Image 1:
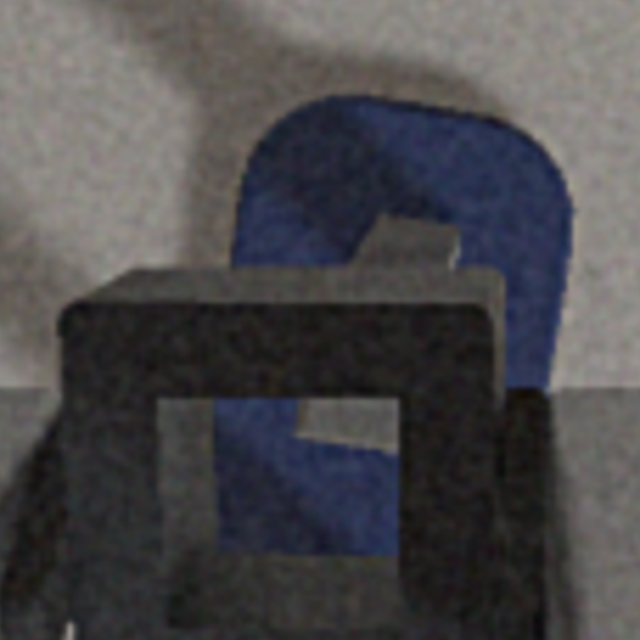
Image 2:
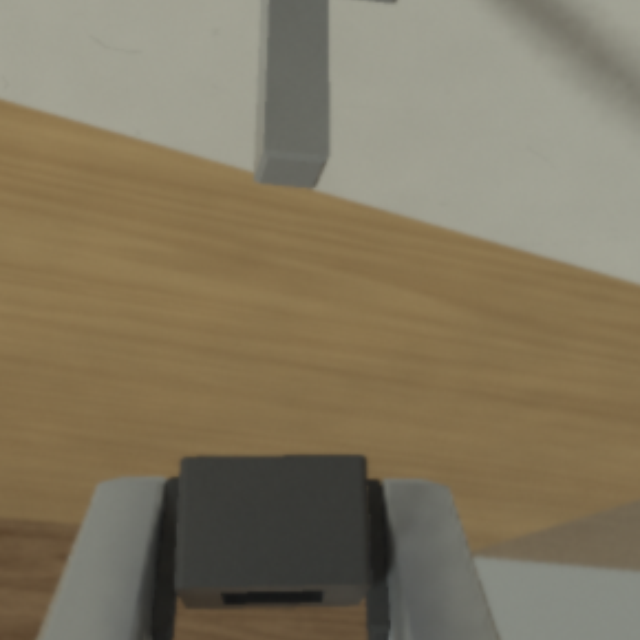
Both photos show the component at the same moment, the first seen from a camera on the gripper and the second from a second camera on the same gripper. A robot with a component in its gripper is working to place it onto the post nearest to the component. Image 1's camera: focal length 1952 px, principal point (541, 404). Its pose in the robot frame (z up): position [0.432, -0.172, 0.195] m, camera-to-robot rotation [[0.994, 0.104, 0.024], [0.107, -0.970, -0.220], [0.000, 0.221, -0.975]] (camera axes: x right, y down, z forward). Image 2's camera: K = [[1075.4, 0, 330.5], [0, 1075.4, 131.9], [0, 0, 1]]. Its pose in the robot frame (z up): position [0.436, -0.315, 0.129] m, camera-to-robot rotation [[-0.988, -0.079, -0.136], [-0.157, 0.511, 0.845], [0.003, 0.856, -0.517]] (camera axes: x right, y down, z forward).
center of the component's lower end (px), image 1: (318, 453)
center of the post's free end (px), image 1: (359, 392)
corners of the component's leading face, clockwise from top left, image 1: (122, 265), (506, 266), (507, 635), (137, 633)
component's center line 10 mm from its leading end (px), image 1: (288, 502)
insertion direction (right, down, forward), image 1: [0.00, -0.22, 0.98]
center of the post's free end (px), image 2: (290, 173)
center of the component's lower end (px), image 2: (273, 475)
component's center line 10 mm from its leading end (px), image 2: (273, 574)
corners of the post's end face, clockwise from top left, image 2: (268, 157), (322, 163), (311, 188), (259, 183)
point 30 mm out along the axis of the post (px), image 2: (286, 418)
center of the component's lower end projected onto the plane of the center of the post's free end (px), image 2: (280, 190)
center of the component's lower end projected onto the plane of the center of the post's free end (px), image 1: (375, 327)
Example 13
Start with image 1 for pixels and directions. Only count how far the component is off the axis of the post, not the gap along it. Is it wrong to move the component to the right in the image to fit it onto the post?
Yes
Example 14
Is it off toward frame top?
Yes
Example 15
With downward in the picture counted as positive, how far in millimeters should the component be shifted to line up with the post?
+4.5 mm
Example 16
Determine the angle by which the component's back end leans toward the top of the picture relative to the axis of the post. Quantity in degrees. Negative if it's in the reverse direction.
1
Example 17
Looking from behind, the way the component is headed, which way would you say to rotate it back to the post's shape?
Clockwise.
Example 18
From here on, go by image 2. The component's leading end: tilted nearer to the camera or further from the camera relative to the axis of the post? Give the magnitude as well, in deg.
1° nearer
